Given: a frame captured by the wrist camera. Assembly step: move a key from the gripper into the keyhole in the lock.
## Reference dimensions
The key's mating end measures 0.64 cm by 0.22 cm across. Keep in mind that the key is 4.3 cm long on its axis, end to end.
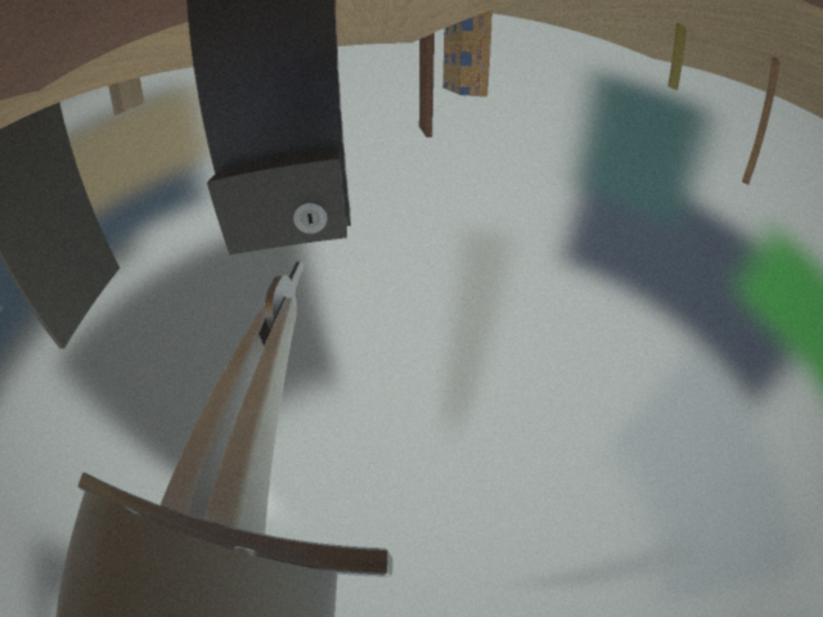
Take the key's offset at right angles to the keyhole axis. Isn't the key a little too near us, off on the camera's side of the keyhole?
Yes
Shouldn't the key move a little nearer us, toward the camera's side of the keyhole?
No
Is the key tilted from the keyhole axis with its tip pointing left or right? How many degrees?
right, 10°
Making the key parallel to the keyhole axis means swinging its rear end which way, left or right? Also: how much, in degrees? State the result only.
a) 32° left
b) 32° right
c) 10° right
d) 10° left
c
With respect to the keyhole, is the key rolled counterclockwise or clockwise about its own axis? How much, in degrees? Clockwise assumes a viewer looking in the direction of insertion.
Can't tell exactly from this view: somewhere between 10° clockwise and 22° counterclockwise. A closer look or another angle would help.
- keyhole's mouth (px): (310, 218)
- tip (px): (301, 263)
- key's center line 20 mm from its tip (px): (289, 290)
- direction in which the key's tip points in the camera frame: [0.00, -0.67, 0.74]
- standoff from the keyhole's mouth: 50.5 mm
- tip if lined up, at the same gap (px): (302, 266)
